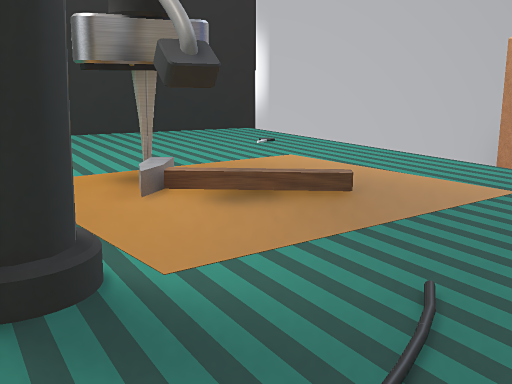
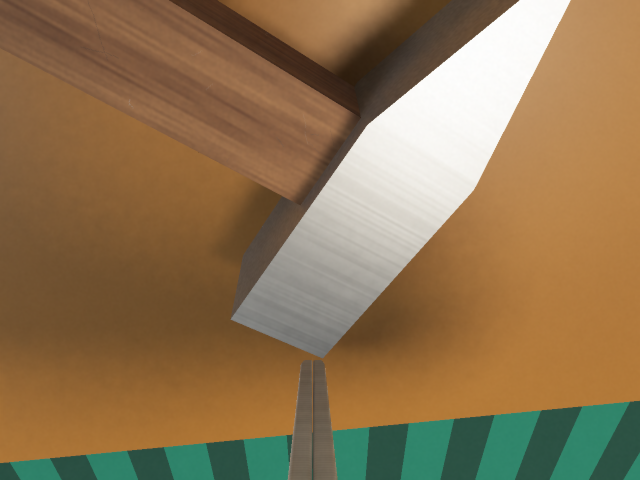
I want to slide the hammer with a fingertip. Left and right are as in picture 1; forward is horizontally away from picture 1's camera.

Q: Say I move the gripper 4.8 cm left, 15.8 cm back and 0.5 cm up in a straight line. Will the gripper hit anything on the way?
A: No.
